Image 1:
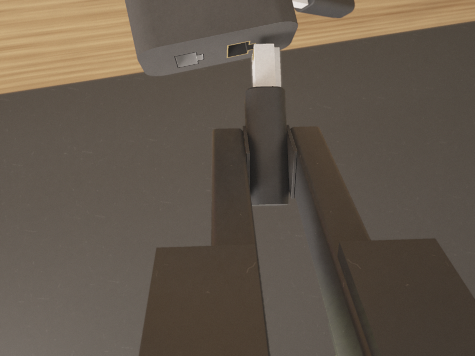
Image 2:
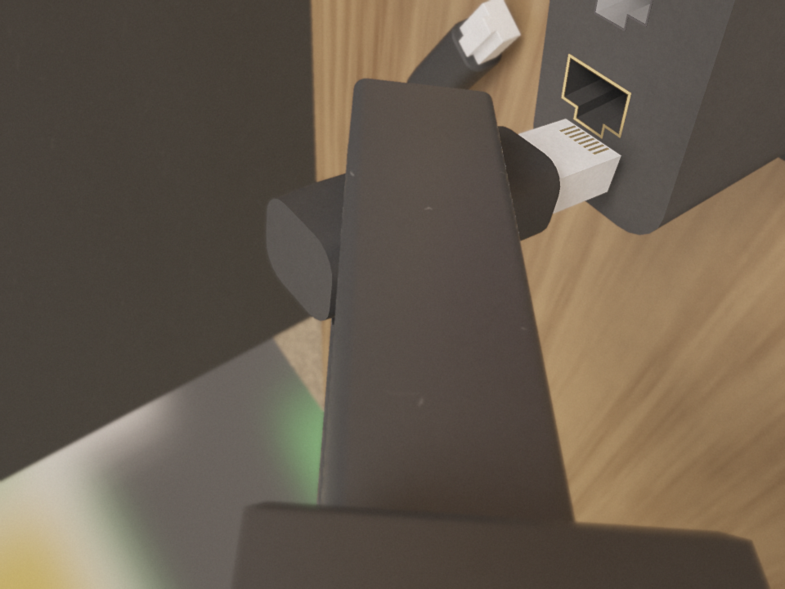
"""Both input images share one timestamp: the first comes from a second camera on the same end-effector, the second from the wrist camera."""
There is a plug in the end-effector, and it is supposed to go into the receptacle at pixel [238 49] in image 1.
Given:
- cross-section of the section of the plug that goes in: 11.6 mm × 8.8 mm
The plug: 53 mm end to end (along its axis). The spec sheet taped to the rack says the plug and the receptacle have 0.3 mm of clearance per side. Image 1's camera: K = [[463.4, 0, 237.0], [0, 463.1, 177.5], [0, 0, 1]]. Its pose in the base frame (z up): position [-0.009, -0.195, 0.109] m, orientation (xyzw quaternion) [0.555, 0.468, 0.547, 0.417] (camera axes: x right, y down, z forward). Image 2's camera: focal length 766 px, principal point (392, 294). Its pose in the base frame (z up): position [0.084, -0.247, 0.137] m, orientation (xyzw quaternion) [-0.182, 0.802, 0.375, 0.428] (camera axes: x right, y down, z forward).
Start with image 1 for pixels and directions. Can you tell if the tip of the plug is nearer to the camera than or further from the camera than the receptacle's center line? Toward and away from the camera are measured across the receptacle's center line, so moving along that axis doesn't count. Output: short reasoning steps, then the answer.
Image 1: leading end at (262, 49), receptacle at (238, 49)
Image 2: leading end at (587, 154), receptacle at (594, 95)
Let g be the gap along the axis, d the offset away from image 1's camera, and s the offset to the right in image 1
s ≈ 8.3 mm
In image 1 it looks 2.0 mm out along the axis: 0.95 g + 0.31 d - 0.01 s = 2.0
In image 2 it looks 7.8 mm across the axis (down is positive): -0.63 d + 0.78 s = 7.8
Solving: g = 2.9 mm, d = -2.1 mm
Answer: nearer
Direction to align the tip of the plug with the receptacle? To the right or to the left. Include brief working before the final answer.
Leading end at (262, 49), receptacle at (238, 49)
Gap along the axis ≈ 2.9 mm
Pushed straight in, it lands at (260, 41)
Its miss has a component of 23.9 px to the right
Scale that way ≈ 2.89 px/mm
Offset = 23.9 / 2.89 = 8.3 mm
Answer: left
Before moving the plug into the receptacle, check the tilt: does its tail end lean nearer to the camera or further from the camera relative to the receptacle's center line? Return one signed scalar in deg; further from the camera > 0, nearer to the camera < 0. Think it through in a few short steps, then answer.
If it were straight, the plug would be seen about 73° from end-on
It's seen about 69° from end-on
Its tail end leans 73 - 69 = 4° nearer to the camera, so its leading end points further from the camera
Answer: -4
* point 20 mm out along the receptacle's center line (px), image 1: (250, 104)
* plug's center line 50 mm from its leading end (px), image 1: (268, 195)
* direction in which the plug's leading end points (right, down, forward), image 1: [-0.03, -0.99, 0.10]
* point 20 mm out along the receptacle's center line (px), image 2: (493, 144)
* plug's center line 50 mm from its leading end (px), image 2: (319, 251)
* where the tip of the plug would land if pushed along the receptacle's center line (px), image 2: (601, 147)
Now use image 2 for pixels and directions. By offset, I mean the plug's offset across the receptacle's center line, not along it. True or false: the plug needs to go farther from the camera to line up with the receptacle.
False
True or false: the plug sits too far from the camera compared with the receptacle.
True
